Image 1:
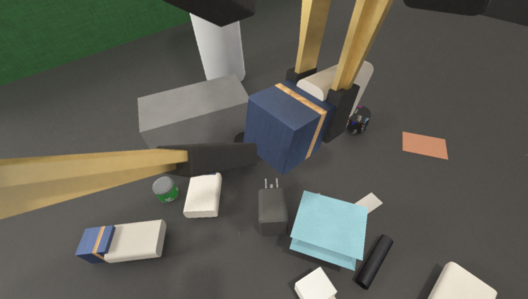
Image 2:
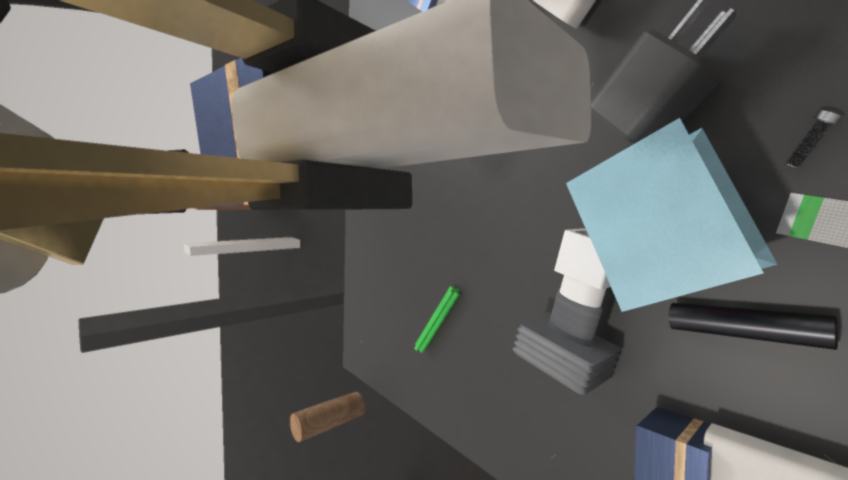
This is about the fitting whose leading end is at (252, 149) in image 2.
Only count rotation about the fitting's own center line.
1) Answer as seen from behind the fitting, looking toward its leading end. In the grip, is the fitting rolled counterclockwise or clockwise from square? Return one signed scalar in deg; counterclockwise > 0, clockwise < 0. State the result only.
5

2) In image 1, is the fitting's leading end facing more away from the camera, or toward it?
toward

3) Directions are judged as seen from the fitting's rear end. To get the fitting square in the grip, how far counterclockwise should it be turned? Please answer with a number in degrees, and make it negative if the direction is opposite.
-5
